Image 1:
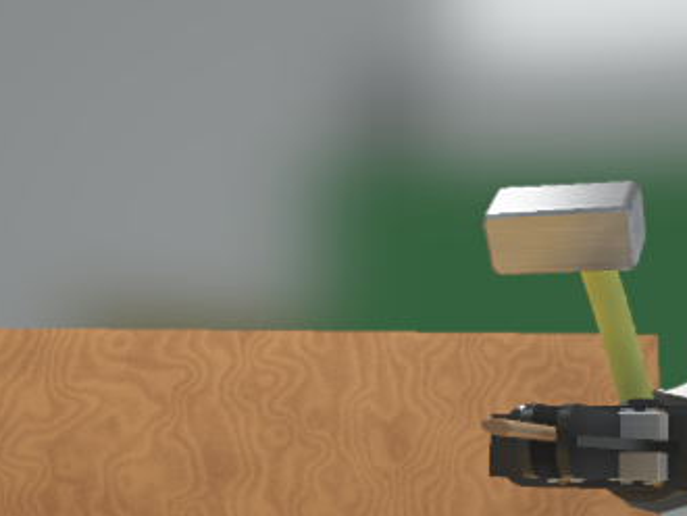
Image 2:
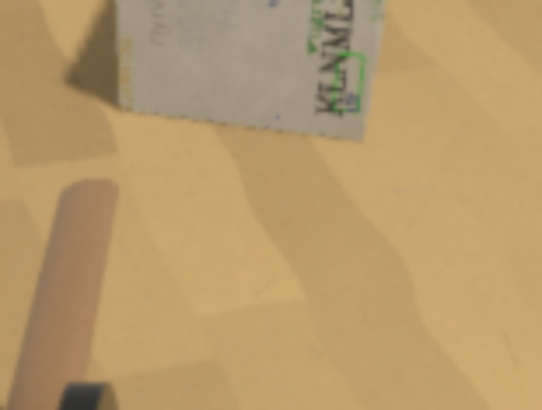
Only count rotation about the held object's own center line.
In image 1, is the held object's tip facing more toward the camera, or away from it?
Toward
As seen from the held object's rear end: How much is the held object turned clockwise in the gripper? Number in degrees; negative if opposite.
-14
